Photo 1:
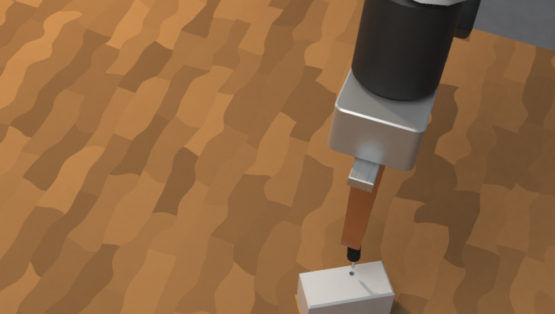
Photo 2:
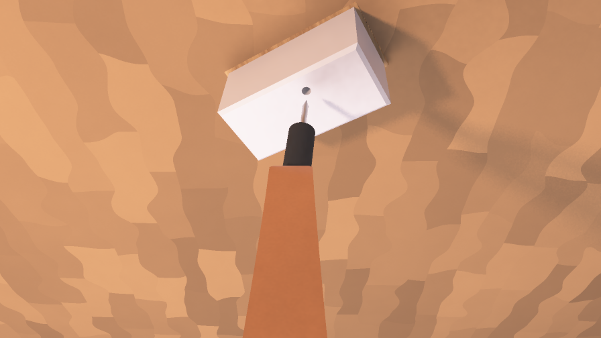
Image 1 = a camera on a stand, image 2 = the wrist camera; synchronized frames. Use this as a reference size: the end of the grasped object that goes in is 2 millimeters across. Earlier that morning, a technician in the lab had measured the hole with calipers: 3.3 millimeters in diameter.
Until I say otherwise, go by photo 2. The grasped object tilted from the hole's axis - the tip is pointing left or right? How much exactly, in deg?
3 degrees right
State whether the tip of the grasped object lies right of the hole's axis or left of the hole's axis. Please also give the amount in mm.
0.2 mm right
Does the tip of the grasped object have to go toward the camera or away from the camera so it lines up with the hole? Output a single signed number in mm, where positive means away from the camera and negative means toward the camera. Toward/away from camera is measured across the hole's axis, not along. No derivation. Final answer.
-0.1
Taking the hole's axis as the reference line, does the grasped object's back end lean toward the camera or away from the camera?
away
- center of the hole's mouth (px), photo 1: [351, 273]
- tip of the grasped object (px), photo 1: [352, 268]
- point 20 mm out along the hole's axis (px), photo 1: [355, 255]
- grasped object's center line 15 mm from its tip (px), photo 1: [353, 256]
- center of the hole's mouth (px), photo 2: [306, 91]
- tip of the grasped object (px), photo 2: [306, 100]
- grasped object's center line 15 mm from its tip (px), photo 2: [302, 131]
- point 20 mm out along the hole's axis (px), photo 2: [304, 126]
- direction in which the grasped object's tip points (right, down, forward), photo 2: [0.10, -0.74, 0.66]
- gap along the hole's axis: 5.6 mm
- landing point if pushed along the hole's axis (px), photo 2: [306, 91]
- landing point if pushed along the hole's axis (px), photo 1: [352, 273]
